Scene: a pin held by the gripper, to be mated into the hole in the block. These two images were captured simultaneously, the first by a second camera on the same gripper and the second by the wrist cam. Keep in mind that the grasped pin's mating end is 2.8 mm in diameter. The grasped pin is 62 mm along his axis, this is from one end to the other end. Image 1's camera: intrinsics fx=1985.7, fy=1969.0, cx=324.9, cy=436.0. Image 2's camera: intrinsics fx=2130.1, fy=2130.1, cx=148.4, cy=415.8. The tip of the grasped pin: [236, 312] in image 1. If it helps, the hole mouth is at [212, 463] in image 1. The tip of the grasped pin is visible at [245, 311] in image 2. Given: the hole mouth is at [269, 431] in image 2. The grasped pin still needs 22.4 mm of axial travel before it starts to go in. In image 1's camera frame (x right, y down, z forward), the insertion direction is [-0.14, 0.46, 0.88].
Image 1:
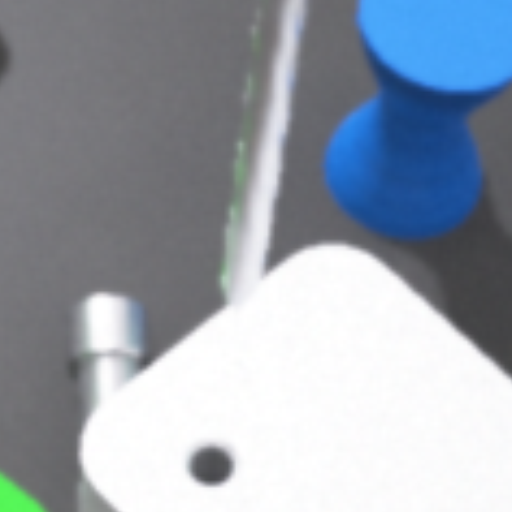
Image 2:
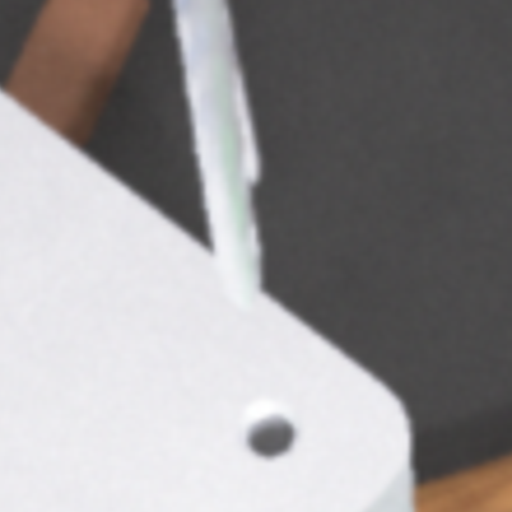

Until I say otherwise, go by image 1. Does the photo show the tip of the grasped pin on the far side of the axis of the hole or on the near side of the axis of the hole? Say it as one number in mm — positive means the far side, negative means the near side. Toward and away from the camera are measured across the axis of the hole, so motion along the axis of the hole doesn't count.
2

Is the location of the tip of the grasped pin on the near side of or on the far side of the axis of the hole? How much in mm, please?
far side, 2 mm

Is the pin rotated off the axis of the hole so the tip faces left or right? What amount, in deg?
right, 1°

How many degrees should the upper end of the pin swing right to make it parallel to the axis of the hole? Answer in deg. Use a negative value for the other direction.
1

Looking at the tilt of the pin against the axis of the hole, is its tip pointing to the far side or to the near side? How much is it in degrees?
far side, 1°
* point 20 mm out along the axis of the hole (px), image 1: [234, 346]
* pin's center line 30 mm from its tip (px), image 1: [271, 73]
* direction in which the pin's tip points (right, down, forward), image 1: [-0.11, 0.44, 0.89]
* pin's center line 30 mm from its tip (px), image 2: [206, 44]
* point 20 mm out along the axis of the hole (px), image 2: [245, 307]
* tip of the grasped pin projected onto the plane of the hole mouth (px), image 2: [272, 449]
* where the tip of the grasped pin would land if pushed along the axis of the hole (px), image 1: [211, 446]

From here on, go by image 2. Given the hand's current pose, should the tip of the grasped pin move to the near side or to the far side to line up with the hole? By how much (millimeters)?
far side, 2 mm
